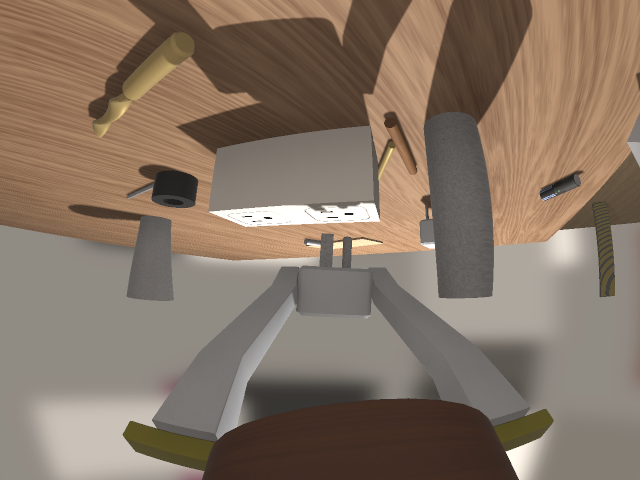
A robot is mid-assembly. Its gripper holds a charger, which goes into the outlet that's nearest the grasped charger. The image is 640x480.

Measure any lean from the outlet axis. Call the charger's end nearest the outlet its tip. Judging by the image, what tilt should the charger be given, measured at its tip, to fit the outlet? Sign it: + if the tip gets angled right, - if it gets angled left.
-2.0°
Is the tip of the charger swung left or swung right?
It's swung right.
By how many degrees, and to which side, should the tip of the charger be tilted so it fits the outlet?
2.0° to the left
